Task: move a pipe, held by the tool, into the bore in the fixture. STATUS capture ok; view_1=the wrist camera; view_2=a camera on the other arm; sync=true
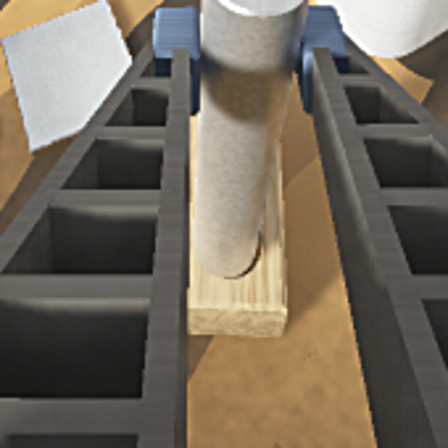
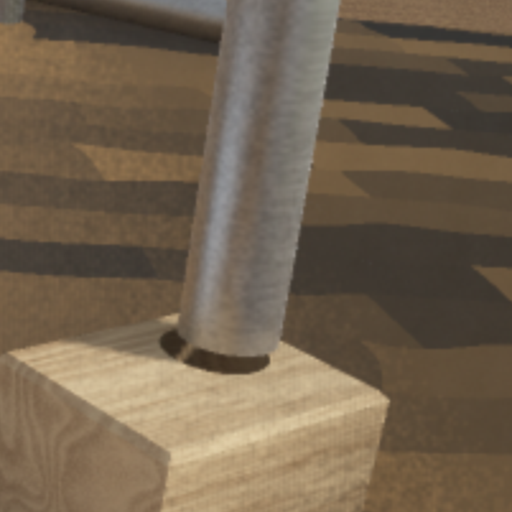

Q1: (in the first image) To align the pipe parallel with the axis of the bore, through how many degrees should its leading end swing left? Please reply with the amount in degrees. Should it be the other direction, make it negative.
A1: -2
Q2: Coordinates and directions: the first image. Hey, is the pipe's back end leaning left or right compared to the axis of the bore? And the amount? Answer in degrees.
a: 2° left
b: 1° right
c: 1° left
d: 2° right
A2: d
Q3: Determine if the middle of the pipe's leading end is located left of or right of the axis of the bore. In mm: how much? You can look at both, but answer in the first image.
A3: left, 1.1 mm
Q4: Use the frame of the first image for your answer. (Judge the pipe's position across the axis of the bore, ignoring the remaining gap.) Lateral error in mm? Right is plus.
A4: -1.1 mm
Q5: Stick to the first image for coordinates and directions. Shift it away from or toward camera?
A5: Away
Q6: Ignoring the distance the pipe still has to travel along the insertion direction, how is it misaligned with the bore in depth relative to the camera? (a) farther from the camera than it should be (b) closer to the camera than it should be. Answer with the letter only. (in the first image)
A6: b
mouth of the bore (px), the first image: x=228, y=241
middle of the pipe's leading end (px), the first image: x=224, y=243
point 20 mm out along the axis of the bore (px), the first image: x=229, y=216
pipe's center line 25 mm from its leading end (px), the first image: x=228, y=211
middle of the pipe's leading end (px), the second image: x=227, y=335
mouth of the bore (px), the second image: x=214, y=350
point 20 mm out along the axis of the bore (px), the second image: x=236, y=241
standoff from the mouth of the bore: 2.9 mm
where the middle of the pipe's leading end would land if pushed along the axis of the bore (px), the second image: x=224, y=351
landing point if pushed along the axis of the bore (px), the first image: x=224, y=246
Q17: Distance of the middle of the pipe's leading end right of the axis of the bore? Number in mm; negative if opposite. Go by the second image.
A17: 1.7
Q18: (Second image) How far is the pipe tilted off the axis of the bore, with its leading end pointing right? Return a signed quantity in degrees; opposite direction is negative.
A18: 2
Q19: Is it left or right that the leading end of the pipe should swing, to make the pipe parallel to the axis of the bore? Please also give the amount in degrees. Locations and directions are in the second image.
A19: left, 2°
